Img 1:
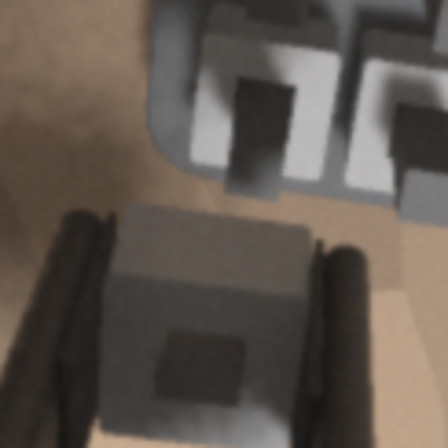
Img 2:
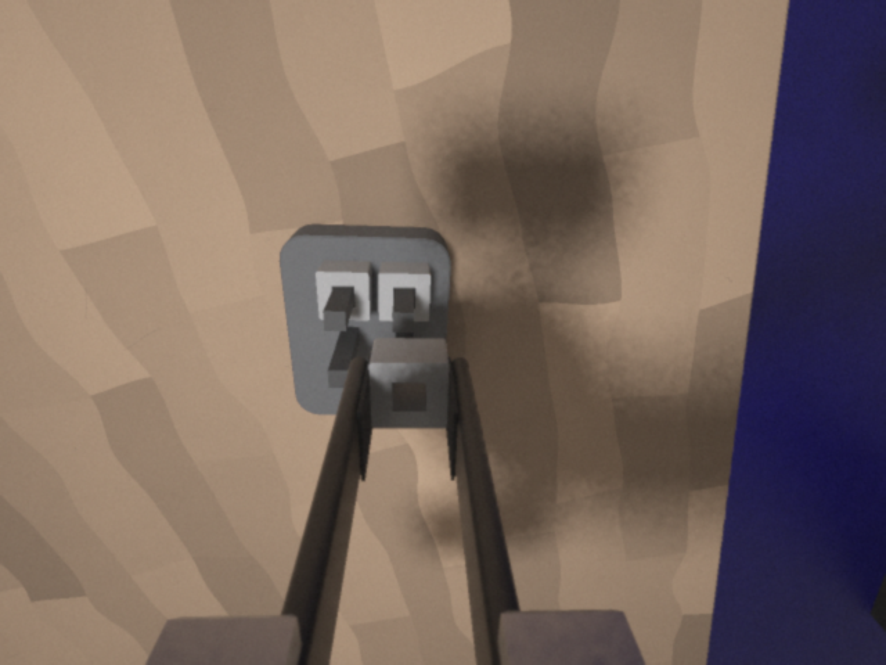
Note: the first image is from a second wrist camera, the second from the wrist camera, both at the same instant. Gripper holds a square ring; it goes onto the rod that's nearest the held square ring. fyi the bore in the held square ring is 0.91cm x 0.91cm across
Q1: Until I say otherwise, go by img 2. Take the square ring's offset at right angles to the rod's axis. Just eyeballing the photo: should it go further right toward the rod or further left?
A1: It should go further left.

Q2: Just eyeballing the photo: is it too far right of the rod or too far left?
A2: It's too far right.

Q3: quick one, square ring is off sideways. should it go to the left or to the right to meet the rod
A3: to the left
